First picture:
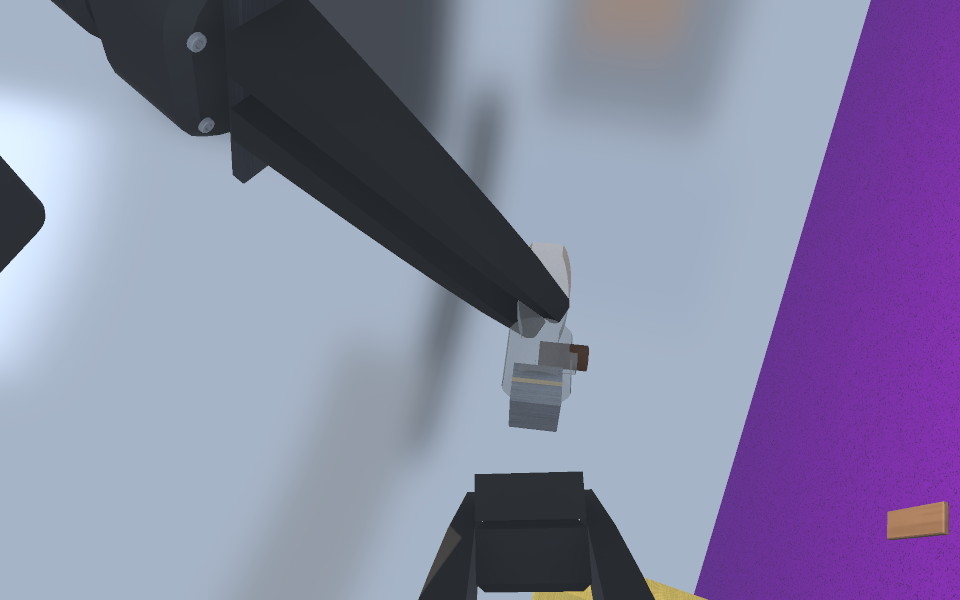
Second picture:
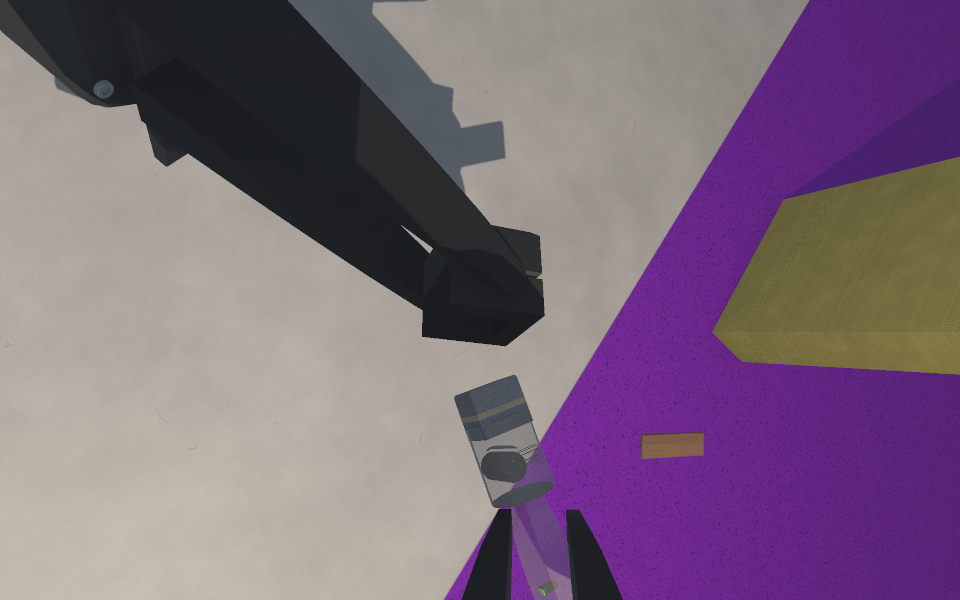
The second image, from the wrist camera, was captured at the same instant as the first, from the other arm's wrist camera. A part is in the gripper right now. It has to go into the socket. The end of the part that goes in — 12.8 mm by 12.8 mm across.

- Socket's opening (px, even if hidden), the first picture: (528, 476)
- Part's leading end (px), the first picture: (533, 416)
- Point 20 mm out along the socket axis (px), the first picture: (524, 395)
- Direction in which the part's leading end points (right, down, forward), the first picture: [-0.14, 0.71, -0.69]
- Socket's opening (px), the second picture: (480, 326)
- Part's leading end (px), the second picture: (483, 385)
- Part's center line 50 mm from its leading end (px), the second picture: (556, 586)
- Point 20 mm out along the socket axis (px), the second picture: (481, 404)
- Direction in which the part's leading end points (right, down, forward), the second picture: [-0.34, -0.93, 0.13]
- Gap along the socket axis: 14.6 mm
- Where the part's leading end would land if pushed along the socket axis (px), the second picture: (483, 330)
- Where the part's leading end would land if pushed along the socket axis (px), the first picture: (537, 476)
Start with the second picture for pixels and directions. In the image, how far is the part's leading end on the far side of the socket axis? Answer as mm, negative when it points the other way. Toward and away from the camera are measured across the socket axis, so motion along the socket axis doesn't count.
2.6
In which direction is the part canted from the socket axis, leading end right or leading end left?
Left
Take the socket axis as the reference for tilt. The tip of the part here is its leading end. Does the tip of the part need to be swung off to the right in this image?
Yes.
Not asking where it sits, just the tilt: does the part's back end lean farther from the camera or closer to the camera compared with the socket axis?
Farther
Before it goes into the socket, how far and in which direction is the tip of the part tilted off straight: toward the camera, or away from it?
16° toward the camera
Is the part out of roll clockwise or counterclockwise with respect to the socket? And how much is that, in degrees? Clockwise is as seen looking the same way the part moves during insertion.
Counterclockwise, 3°
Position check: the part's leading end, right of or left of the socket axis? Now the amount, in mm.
Right, 0.7 mm
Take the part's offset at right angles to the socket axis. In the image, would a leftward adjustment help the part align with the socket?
Yes
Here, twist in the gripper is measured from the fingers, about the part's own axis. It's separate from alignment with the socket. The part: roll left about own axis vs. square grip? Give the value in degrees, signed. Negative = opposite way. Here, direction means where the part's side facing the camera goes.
-26
